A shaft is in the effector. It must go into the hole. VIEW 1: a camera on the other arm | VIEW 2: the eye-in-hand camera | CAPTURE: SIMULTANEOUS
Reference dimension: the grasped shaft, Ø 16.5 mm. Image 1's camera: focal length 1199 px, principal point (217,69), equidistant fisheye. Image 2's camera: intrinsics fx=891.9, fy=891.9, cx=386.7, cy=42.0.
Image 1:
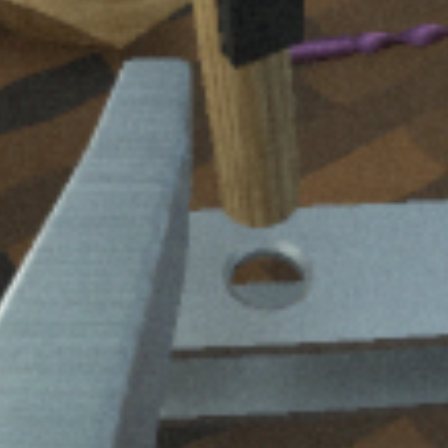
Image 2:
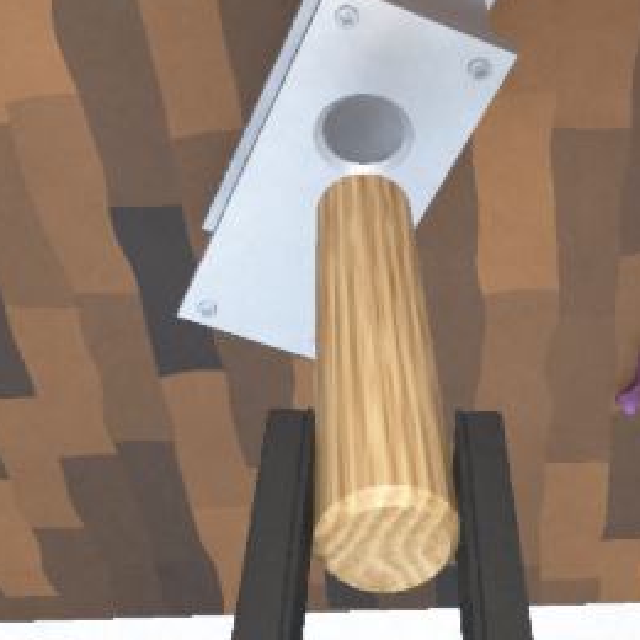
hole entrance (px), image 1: (268,273)
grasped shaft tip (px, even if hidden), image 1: (261,202)
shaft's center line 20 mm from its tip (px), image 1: (253,136)
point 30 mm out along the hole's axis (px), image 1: (275,187)
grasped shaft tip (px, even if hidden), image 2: (363,209)
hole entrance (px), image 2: (363,136)
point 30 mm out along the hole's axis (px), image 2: (358,236)
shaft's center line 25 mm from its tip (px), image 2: (370,304)
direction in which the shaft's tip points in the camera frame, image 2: [-0.07, -0.40, 0.91]
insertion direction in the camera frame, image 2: [0.01, -0.48, 0.88]
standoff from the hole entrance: 25.9 mm
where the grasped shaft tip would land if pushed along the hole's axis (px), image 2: (367,125)
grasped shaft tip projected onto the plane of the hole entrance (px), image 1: (256,275)

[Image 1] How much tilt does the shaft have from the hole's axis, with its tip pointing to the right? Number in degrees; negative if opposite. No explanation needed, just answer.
7

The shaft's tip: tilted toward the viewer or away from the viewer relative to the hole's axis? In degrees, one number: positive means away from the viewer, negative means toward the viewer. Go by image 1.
-1

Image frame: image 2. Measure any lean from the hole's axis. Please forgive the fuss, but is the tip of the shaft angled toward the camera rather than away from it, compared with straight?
No
